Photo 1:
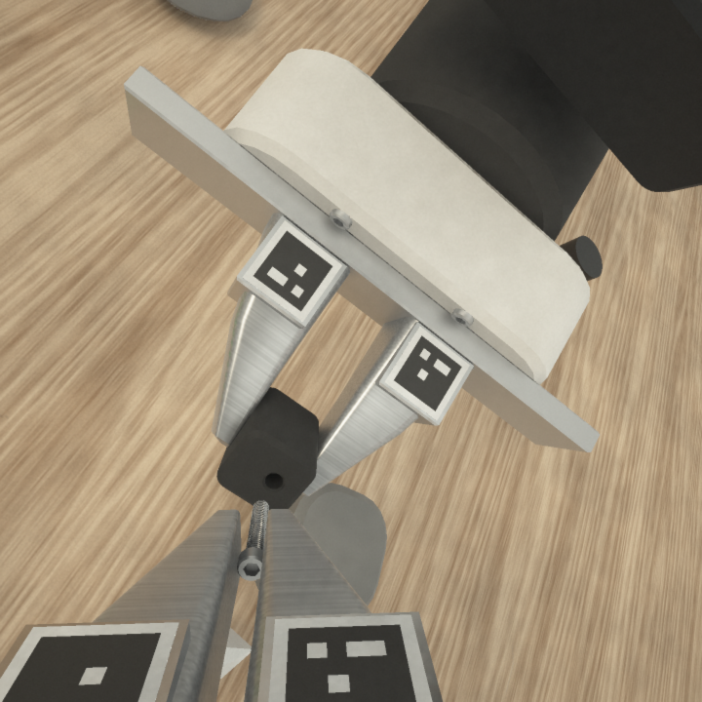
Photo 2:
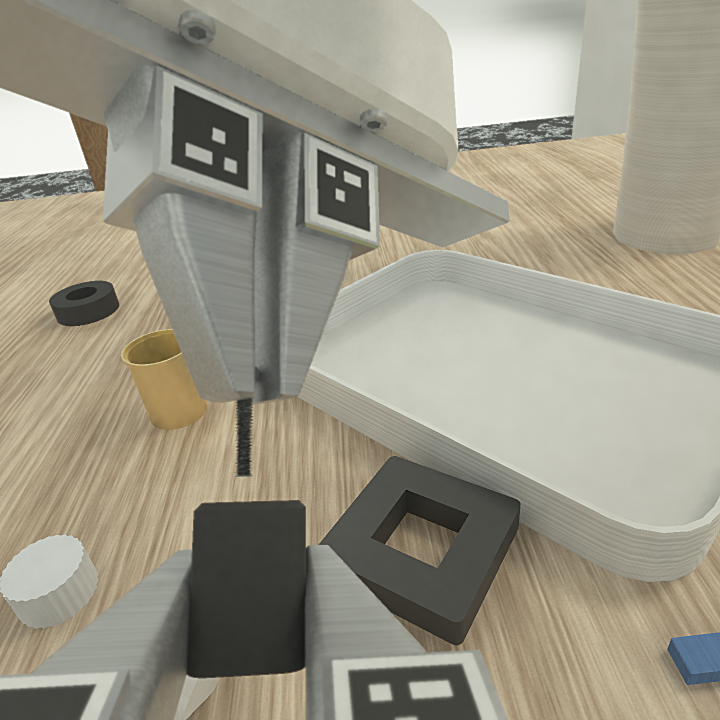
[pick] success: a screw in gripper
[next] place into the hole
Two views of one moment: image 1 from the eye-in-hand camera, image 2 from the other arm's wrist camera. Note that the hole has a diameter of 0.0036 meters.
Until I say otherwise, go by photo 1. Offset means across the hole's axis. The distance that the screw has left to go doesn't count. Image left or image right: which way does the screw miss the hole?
Image left
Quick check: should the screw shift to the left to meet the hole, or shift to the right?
It should shift to the right.
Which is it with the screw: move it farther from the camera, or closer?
Move it closer to the camera, 3 mm.
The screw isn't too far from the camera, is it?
Yes, it is.
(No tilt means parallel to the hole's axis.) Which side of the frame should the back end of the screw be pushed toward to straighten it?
Left
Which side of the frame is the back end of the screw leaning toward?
Right
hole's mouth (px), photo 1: (273, 482)
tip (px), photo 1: (261, 506)
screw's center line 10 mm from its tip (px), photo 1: (256, 539)
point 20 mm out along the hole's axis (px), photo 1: (260, 552)
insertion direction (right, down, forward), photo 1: [-0.03, -0.32, 0.95]
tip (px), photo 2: (243, 476)
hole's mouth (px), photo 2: (241, 501)
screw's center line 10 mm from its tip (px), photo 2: (244, 414)
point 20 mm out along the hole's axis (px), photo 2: (244, 374)
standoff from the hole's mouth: 4 mm
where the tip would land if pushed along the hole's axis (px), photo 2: (243, 501)
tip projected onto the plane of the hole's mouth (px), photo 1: (263, 495)
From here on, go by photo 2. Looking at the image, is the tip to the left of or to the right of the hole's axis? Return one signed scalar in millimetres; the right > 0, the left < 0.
0
